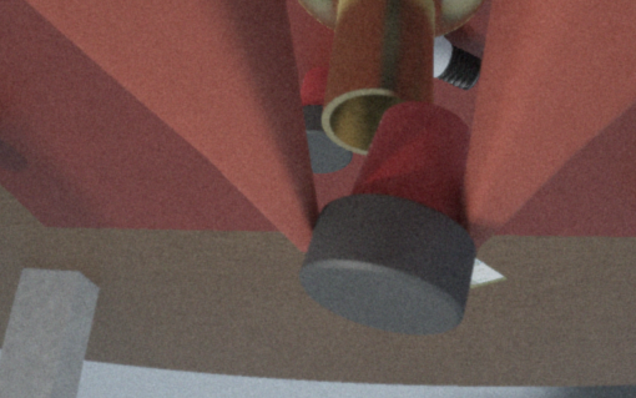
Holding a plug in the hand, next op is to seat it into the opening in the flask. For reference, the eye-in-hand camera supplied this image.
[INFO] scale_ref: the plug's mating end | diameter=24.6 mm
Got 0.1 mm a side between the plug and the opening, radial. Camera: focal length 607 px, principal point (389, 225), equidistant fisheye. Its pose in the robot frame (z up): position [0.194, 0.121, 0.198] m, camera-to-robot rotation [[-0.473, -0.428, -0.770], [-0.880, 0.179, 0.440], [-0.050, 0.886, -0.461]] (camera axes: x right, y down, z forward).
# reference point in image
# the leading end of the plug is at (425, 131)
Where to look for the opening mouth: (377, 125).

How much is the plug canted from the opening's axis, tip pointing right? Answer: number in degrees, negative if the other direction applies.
11
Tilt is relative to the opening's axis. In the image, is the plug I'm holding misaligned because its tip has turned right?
Yes
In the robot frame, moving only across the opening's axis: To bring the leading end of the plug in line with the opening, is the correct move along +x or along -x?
-x
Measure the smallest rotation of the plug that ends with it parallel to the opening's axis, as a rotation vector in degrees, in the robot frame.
[10, -6, 0]
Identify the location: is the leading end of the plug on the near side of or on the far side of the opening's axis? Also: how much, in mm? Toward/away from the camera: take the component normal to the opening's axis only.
9 mm to the near side
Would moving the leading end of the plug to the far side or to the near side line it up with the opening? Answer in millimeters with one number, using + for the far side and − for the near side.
9
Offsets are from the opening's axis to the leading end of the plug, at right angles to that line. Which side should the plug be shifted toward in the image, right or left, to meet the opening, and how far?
Left, 12 mm
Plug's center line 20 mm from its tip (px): (406, 203)
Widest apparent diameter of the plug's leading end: 91 px
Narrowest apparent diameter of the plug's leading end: 54 px
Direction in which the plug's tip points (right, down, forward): [0.24, -0.86, 0.45]
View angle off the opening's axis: 53°
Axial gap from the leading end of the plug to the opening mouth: 8 mm
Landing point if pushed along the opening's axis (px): (426, 104)
